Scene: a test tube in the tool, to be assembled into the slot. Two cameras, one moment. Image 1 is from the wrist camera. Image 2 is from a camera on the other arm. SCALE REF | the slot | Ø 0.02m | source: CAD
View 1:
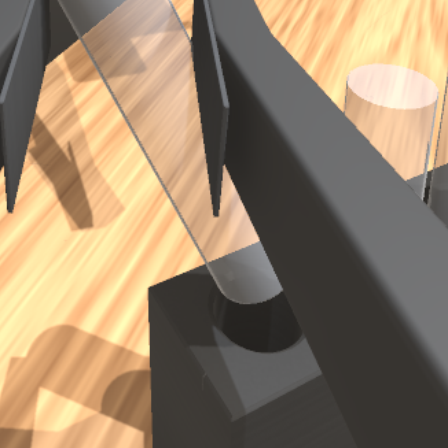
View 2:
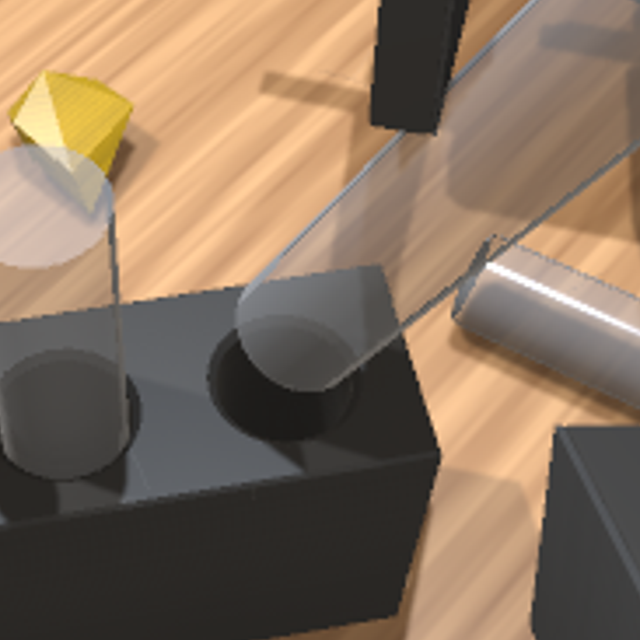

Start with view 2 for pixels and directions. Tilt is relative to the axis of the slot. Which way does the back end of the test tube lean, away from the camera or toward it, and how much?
Toward the camera, 6 degrees.
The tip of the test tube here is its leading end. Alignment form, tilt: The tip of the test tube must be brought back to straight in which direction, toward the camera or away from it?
The tip must be brought back 6° toward the camera.
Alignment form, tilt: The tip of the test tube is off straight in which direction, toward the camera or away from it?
The tip is off straight by 6° away from the camera.
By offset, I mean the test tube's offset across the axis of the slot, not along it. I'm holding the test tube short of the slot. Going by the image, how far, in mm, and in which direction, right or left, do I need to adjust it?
0.7 mm, left
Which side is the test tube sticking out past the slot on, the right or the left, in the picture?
right
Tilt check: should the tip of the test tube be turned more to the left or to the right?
right
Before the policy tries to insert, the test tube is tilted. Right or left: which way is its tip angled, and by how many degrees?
Left, 24 degrees
